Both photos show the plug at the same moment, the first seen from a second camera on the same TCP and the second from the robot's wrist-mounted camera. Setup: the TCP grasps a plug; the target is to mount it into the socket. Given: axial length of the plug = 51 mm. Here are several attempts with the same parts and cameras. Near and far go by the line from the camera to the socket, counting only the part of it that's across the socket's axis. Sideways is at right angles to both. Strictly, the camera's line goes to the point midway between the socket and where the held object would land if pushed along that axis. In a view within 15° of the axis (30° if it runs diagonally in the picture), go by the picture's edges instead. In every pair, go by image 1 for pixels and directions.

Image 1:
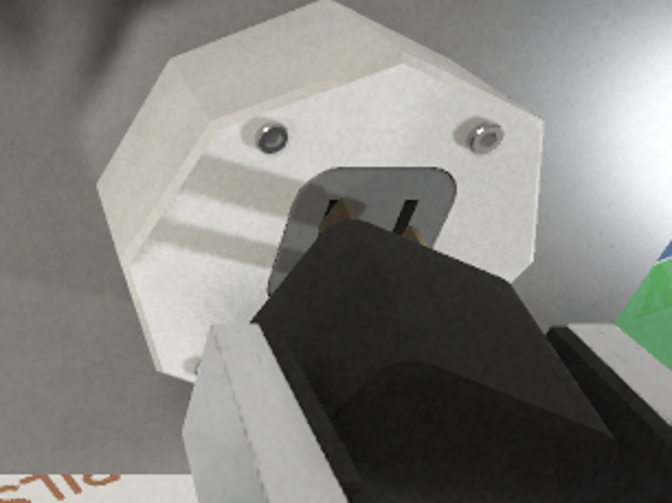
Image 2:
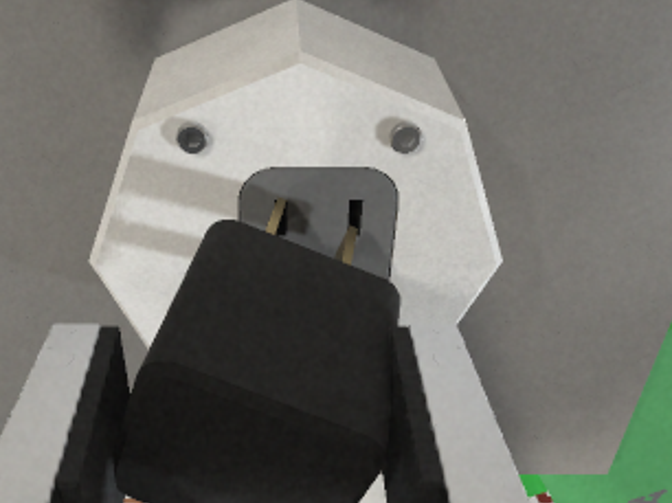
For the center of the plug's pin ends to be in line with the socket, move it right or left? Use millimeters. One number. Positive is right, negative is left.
1.9
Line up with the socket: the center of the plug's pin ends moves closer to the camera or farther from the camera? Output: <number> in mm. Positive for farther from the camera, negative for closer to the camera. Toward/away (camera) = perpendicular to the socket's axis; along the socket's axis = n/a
2.0
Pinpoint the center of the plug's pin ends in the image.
[346, 249]
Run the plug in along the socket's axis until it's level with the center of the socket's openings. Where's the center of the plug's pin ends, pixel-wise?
[341, 243]

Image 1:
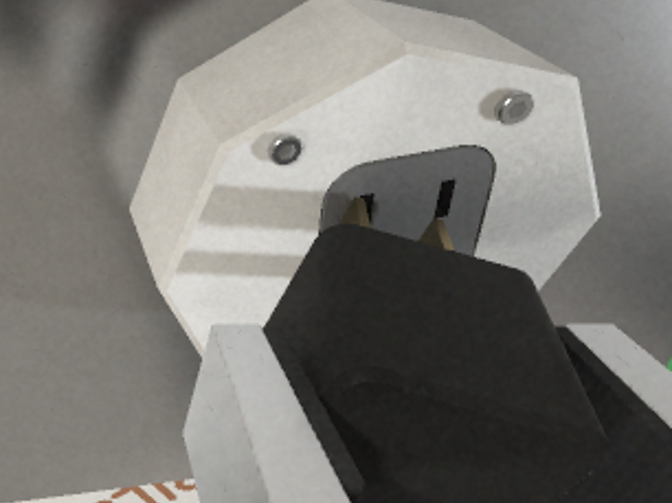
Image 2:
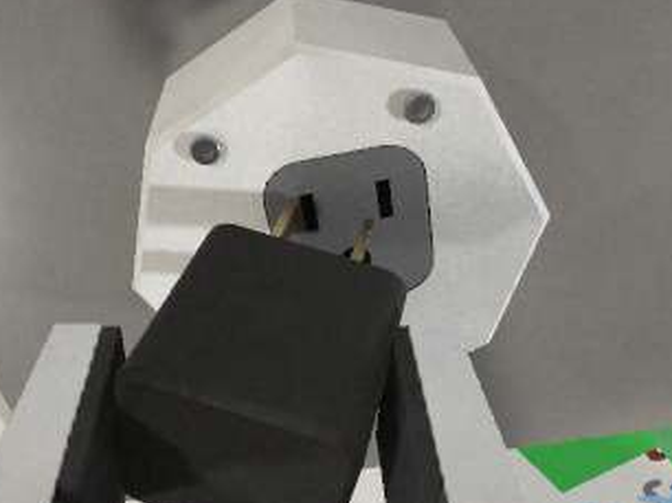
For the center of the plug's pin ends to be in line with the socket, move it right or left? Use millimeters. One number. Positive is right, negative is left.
4.7
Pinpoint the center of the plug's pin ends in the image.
[372, 247]
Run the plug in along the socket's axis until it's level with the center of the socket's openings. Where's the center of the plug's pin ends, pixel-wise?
[367, 241]

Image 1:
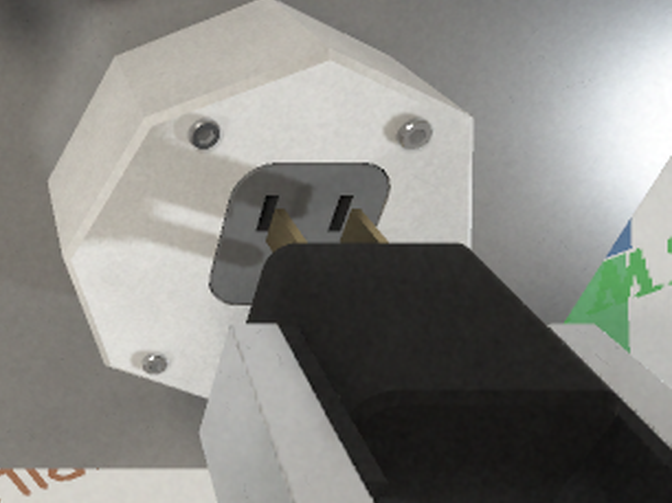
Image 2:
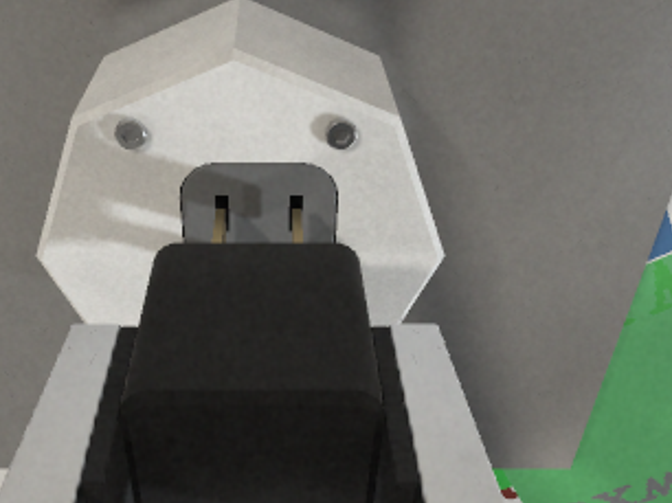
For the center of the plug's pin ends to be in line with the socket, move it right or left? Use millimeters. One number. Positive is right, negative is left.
0.0
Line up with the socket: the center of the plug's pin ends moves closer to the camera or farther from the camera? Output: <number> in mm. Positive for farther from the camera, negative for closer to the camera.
0.0
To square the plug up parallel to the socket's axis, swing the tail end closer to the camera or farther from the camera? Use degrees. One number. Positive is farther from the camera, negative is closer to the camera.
0
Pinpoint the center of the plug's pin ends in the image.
[302, 249]
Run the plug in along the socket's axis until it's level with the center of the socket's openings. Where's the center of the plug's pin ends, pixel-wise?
[295, 238]
